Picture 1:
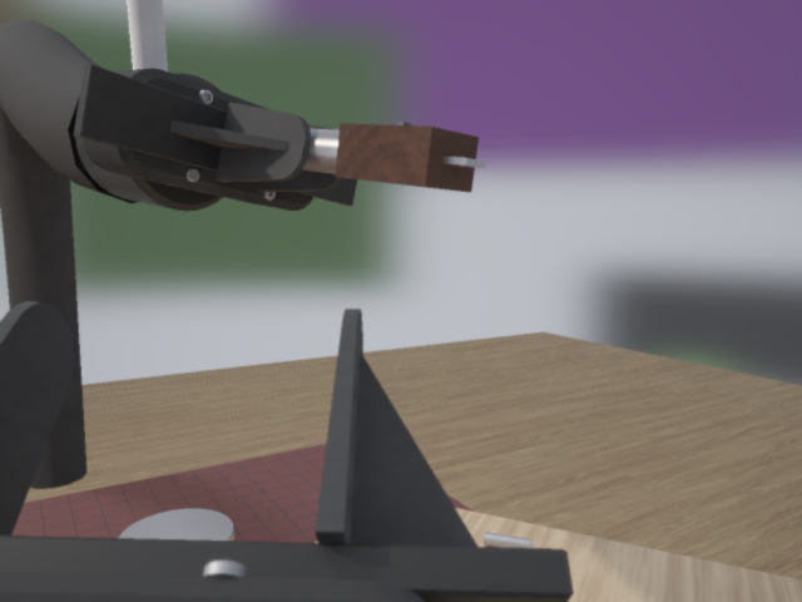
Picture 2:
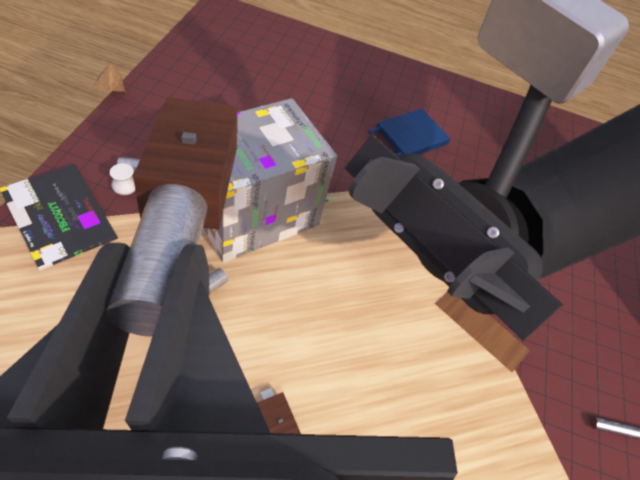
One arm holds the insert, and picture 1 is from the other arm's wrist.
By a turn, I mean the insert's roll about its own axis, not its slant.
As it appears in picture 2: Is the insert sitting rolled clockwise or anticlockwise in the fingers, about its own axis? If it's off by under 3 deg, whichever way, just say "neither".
clockwise

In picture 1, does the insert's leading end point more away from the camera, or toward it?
toward

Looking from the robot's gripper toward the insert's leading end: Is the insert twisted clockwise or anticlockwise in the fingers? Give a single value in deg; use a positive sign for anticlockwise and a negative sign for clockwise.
-7.6

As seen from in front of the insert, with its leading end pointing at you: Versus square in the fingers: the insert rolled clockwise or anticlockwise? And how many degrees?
anticlockwise, 7.6 deg

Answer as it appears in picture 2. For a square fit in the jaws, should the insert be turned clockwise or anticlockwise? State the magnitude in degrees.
anticlockwise, 7.6 deg
